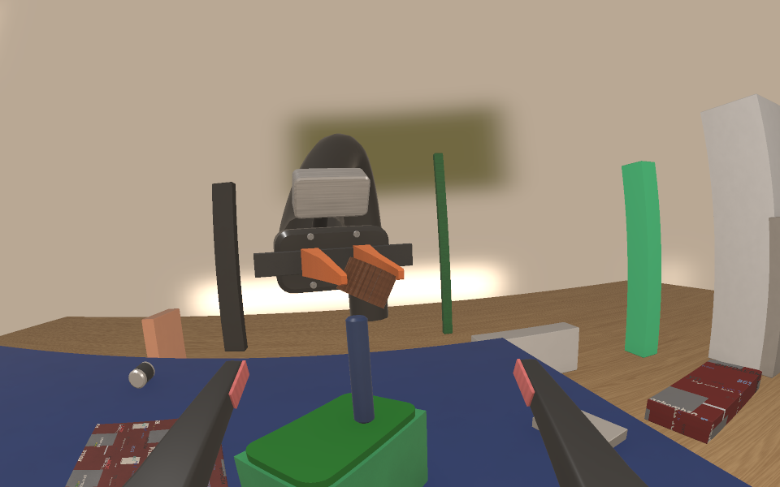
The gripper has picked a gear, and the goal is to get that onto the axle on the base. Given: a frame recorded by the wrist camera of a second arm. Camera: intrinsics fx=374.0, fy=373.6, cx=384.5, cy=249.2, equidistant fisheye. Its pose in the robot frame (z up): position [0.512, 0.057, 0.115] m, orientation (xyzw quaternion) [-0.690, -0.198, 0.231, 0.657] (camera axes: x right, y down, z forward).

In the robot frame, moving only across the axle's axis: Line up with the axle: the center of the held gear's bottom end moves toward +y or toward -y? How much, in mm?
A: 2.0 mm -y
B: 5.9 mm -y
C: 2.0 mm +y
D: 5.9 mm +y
A

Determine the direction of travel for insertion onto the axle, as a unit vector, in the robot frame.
[0.00, 0.00, -1.00]

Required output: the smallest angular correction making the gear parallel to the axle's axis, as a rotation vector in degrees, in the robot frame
[23, -16, 0]

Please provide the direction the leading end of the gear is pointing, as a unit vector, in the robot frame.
[-0.27, -0.39, -0.88]

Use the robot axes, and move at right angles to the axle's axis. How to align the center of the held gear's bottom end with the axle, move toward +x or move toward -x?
-x

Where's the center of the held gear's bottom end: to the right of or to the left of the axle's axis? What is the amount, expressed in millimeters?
right, 2.5 mm

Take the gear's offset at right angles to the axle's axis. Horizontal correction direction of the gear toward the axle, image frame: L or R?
L

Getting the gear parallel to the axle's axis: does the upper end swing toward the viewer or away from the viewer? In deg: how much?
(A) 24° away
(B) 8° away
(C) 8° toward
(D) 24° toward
C

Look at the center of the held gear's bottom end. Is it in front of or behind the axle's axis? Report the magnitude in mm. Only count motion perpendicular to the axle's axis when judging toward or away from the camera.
Unclear from this view: probably between 8.0 mm in front and 3.0 mm behind. I'd look again from closer, or from another side.

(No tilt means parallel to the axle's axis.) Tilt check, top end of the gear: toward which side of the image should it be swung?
Left

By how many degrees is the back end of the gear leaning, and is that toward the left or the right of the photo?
27°, toward the right.
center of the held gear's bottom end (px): x=359, y=298
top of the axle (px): x=356, y=316
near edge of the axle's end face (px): x=356, y=318
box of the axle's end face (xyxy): [347, 315, 364, 318]
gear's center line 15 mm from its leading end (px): x=371, y=271
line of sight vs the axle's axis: 78°
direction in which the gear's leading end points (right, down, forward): [-0.39, 0.91, -0.13]
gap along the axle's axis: 9.1 mm
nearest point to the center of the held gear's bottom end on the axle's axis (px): x=355, y=298
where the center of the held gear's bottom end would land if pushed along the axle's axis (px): x=361, y=316
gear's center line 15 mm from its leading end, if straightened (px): x=358, y=268
